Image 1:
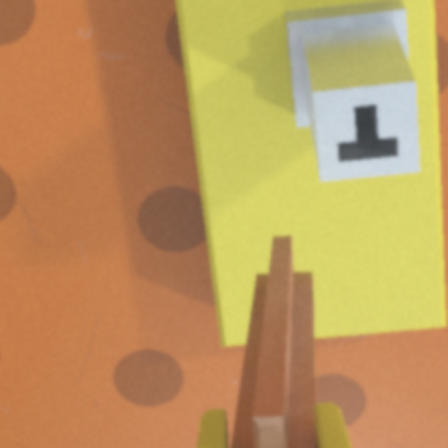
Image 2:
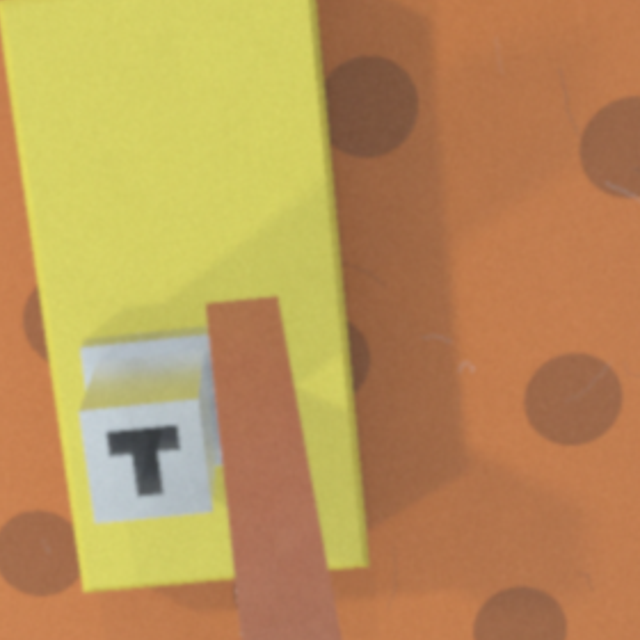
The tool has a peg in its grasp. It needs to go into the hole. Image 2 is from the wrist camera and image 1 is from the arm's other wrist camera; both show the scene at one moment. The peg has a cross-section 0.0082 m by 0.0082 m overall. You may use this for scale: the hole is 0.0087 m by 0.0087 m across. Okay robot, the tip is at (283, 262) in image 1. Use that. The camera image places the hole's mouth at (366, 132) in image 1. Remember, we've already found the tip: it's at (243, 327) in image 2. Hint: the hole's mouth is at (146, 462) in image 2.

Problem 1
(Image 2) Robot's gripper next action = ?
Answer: Swing the peg's back end 6.7° left and 17.0° toward the camera, pivoting on its tip. Move the peg 9.5 mm left and 19.6 mm away from the camera. Then slide it straight in.
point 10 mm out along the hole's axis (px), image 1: (375, 164)
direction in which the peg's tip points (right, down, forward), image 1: [0.12, -0.15, 0.98]
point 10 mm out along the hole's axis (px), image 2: (140, 490)
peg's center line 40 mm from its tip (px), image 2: (276, 554)
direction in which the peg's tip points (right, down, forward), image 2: [-0.03, -0.55, 0.83]
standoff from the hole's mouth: 5.8 mm
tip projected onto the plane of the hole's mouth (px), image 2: (243, 315)
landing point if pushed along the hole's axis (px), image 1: (281, 242)
